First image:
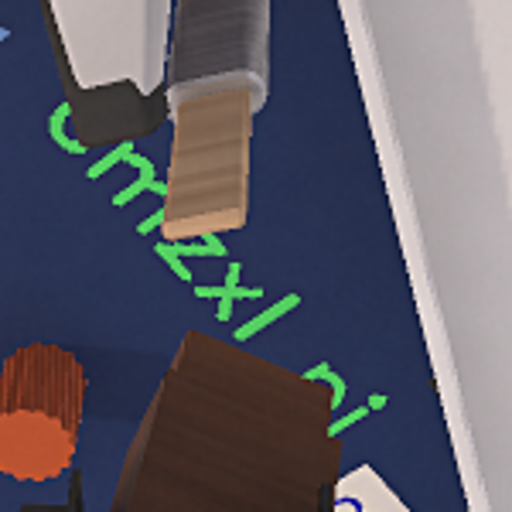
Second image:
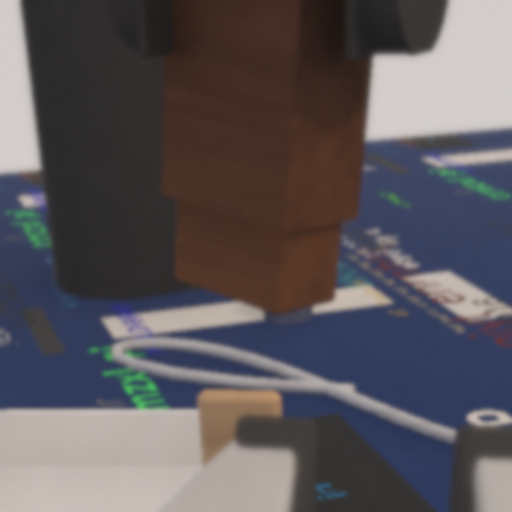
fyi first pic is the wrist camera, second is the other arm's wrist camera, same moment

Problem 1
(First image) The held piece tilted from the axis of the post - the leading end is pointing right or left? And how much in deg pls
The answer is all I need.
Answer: Right, 6°
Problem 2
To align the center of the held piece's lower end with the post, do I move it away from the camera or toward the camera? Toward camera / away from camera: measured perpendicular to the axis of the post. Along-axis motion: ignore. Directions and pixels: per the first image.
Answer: Toward
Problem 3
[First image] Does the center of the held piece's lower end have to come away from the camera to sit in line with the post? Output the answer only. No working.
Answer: No
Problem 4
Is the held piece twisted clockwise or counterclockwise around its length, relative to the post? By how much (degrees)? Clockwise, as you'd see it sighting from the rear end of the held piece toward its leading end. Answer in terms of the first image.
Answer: Clockwise, 37°
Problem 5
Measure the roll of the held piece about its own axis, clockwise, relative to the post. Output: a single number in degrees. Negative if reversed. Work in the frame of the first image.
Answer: 37
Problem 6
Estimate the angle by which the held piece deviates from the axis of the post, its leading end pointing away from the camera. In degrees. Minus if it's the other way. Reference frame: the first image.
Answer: -2
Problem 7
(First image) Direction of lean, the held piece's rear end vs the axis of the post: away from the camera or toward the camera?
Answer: Away
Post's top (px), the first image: [203, 227]
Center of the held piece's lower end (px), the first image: [245, 393]
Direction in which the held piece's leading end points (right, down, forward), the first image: [0.11, -0.65, 0.76]
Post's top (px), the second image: [238, 392]
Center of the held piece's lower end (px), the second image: [254, 290]
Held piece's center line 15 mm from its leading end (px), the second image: [262, 145]
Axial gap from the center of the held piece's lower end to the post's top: 5.7 mm
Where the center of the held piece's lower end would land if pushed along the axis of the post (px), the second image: [256, 341]
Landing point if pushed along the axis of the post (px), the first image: [246, 362]
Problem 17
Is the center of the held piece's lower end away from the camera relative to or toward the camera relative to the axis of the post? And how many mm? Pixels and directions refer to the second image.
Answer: Away, 15.6 mm
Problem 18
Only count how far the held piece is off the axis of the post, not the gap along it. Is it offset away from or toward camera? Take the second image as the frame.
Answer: Away
